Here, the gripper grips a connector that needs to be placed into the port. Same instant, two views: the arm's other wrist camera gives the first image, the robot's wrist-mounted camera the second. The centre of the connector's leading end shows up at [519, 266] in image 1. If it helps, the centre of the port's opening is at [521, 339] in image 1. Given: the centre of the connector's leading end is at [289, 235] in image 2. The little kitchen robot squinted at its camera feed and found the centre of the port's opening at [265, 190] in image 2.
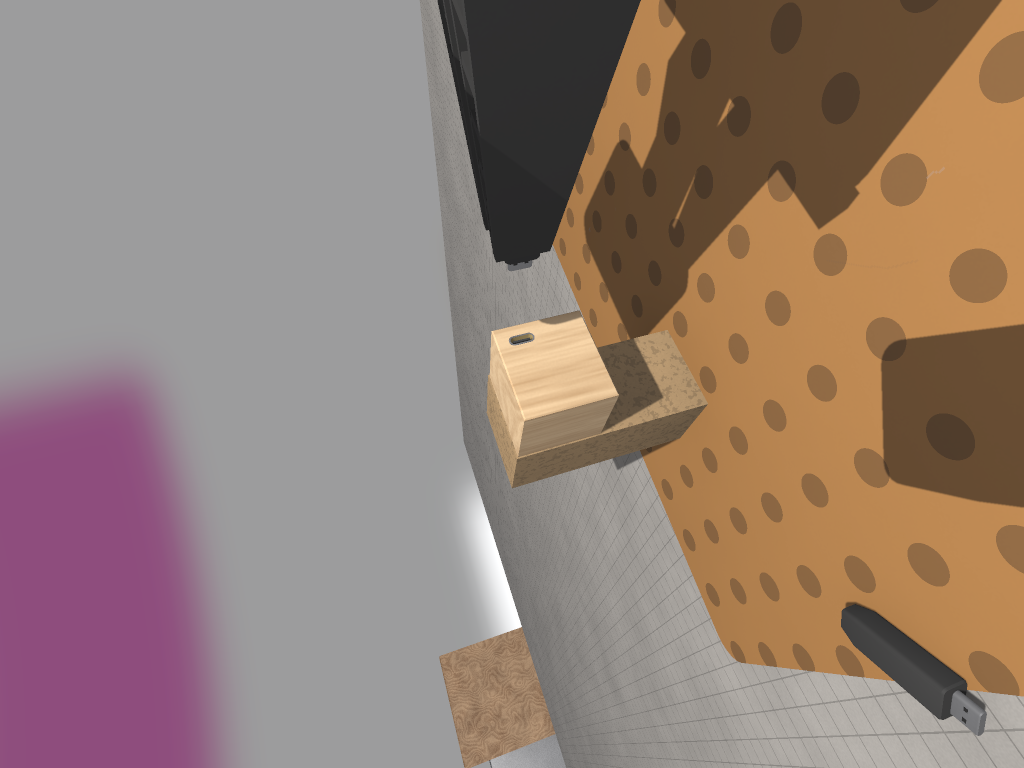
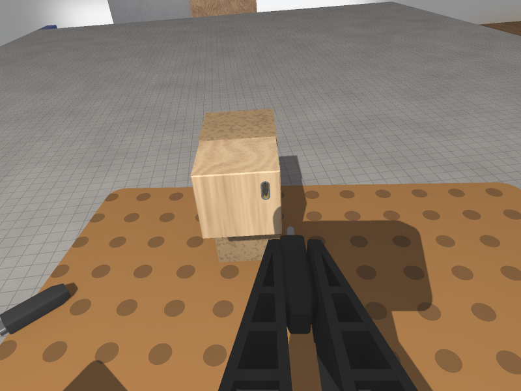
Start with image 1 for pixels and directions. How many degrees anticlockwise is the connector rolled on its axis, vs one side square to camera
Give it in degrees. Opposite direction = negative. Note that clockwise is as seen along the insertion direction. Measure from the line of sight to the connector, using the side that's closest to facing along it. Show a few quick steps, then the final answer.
Across its tip, its midline runs from [507, 269] to [531, 264]
Square to the camera, that would run from [507, 266] to [532, 267]
So it's rolled about 16° anticlockwise
So: 16

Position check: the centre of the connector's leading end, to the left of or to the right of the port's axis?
left

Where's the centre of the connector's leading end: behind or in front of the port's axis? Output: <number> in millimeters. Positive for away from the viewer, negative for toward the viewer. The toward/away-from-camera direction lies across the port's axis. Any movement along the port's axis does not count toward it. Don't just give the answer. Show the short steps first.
Image 1: tip at [519, 266], port at [521, 339]
Image 2: tip at [289, 235], port at [265, 190]
Let g be the gap along the axis, d the offset away from image 1's camera, and s the offset to the right in image 1
s ≈ -3.5 mm
In image 1 it looks 23.2 mm out along the axis: 0.56 g + 0.83 d + 0.01 s = 23.2
In image 2 it looks 8.0 mm across the axis (right is positive): 0.91 d - 0.41 s = 8.0
Solving: g = 30.8 mm, d = 7.2 mm
So: 7.2

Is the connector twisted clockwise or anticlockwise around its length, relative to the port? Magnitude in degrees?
clockwise, 3°
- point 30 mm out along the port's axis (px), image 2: [268, 235]
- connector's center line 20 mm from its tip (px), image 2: [294, 272]
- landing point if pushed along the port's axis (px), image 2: [283, 189]
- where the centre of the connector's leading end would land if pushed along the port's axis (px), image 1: [514, 322]

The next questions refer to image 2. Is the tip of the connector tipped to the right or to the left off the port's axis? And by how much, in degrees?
right, 1°
